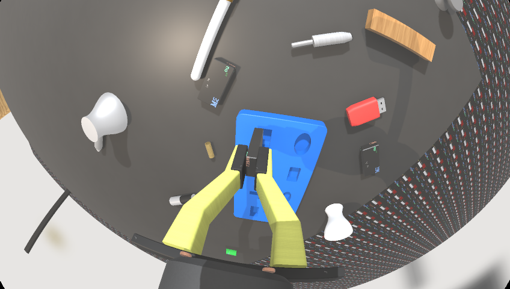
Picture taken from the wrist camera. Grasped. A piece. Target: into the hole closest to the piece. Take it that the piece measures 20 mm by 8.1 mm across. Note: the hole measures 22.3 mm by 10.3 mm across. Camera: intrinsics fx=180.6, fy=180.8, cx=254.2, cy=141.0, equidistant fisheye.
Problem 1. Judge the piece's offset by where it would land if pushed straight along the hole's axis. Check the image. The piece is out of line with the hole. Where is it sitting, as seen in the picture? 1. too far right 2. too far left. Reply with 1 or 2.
2

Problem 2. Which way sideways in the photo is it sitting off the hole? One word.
left

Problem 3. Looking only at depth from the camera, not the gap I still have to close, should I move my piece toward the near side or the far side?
Toward the far side.
